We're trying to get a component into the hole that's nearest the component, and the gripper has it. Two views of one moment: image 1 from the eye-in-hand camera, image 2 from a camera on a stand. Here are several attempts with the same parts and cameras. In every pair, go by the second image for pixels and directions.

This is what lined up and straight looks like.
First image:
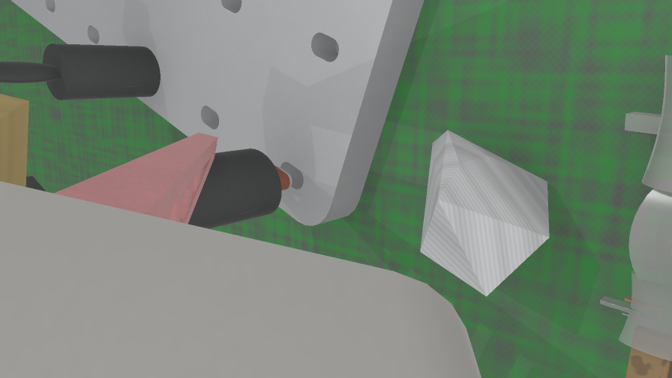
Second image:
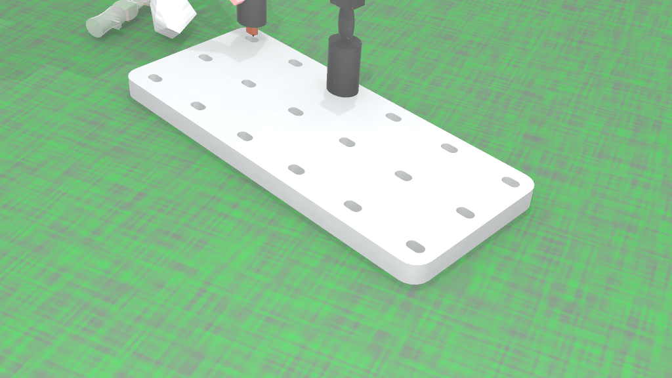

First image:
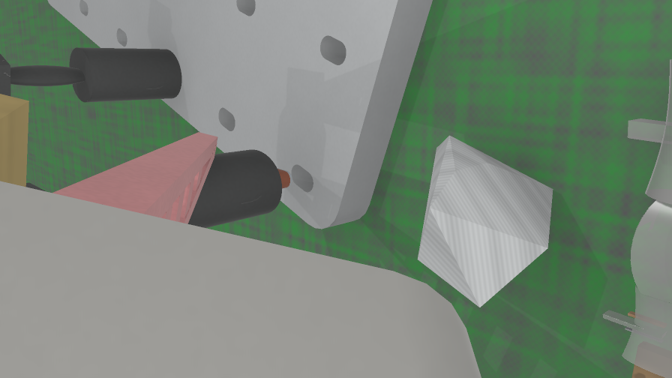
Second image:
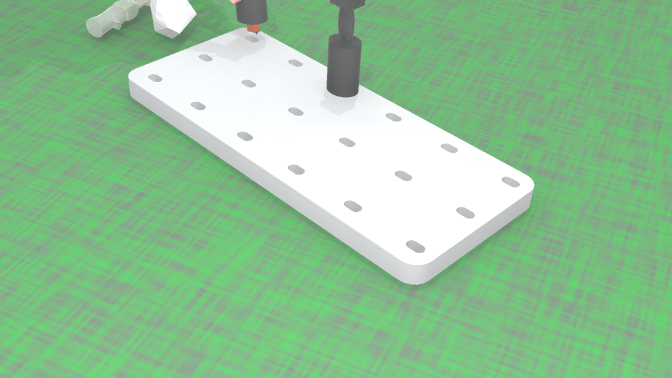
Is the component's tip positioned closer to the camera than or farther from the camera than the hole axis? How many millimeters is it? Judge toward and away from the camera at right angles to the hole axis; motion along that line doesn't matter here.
1 mm closer
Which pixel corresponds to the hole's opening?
(252, 39)
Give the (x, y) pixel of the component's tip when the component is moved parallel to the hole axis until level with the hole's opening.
(253, 40)
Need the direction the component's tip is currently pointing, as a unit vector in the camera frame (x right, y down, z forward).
[0.03, 0.81, 0.59]
